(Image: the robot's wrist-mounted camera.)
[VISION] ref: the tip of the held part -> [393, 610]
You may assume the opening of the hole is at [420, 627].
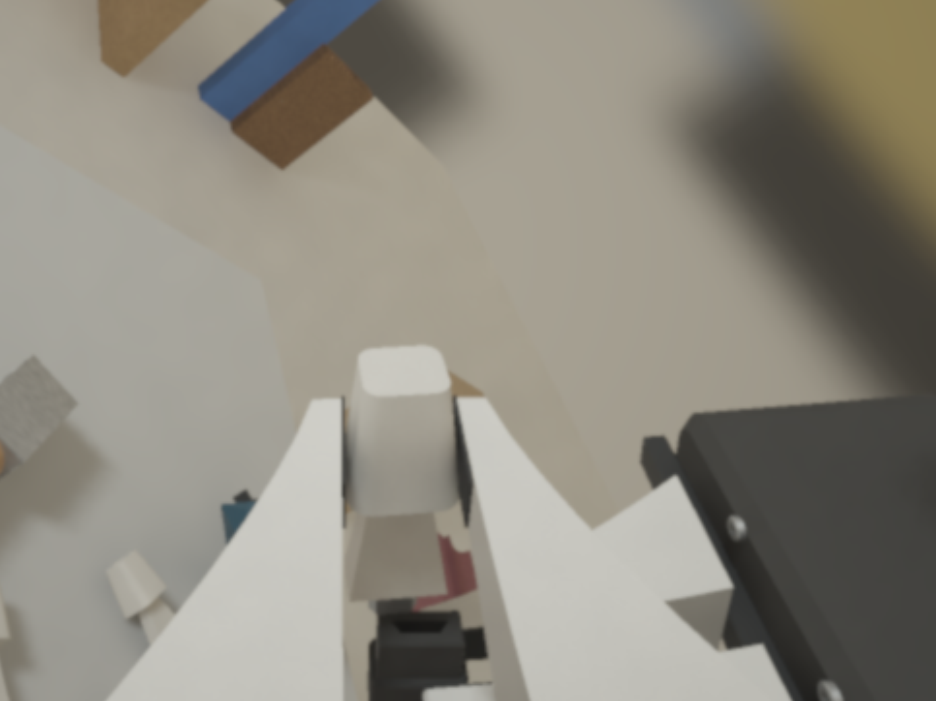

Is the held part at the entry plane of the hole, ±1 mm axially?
yes
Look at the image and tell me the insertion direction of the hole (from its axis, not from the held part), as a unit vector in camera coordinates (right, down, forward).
[0.00, 0.87, 0.49]
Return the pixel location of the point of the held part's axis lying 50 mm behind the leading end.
[401, 404]
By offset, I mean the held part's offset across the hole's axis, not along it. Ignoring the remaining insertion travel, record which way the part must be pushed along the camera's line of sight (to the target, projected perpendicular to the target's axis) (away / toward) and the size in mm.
Toward, 2.4 mm
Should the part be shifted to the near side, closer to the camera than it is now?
Yes
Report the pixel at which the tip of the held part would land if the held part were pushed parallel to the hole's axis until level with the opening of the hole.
[393, 612]
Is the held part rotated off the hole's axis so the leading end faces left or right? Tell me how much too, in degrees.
0 deg
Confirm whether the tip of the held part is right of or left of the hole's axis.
left
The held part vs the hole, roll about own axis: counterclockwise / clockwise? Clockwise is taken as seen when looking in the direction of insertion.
counterclockwise
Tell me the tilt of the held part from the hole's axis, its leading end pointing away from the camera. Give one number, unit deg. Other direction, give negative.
-2
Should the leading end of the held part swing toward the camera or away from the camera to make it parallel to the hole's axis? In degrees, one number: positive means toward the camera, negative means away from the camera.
-2
